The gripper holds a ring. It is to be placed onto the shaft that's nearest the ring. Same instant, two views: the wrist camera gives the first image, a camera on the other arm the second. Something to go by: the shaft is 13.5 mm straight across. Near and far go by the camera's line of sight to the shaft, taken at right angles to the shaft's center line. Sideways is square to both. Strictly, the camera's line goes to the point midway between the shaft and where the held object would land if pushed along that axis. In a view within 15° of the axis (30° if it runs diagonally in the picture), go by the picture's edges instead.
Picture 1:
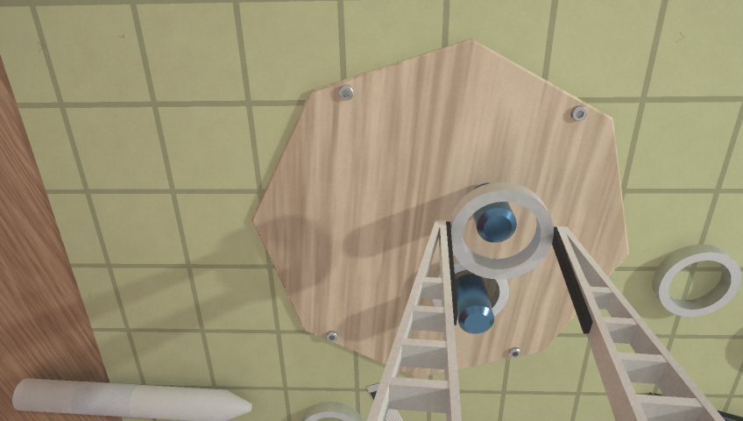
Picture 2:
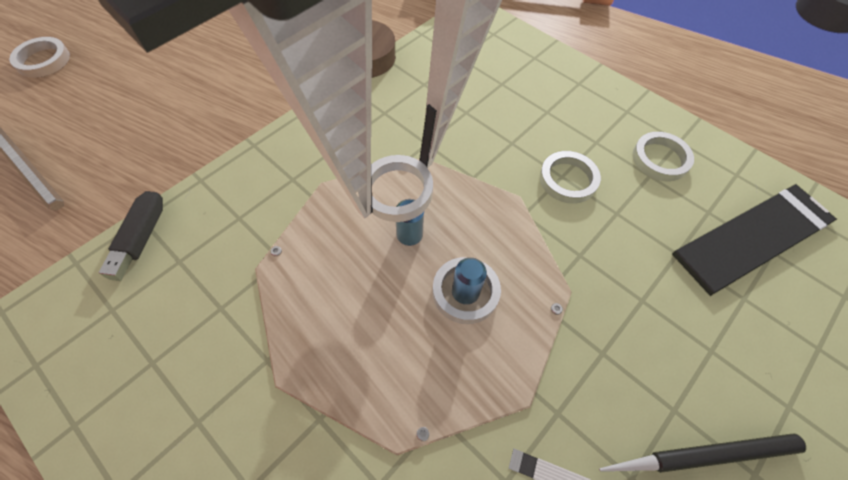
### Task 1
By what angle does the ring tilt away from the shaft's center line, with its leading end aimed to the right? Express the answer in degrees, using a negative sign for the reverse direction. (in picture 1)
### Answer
2
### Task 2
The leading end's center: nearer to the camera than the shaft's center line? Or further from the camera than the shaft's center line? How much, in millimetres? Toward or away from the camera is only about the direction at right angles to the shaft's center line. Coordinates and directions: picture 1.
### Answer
nearer, 5.8 mm
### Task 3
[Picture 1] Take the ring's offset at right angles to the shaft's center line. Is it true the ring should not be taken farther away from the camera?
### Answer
No
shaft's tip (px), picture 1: (497, 228)
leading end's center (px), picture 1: (498, 227)
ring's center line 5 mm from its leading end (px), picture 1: (500, 234)
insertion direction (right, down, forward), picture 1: [0.04, -0.44, 0.89]
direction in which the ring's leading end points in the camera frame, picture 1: [0.08, -0.44, 0.90]
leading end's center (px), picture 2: (397, 192)
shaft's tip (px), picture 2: (409, 208)
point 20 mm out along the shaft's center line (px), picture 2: (409, 181)
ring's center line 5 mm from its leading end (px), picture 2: (396, 185)
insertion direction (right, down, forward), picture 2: [-0.02, 0.50, 0.86]
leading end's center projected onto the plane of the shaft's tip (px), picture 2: (398, 203)
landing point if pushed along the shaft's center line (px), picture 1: (493, 213)
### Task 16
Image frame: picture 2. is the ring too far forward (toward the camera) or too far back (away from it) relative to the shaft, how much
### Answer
too far back, 2.5 mm
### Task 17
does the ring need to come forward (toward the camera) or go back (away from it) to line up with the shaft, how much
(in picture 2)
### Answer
forward, 2.5 mm
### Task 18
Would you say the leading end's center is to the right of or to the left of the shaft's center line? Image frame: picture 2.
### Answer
left
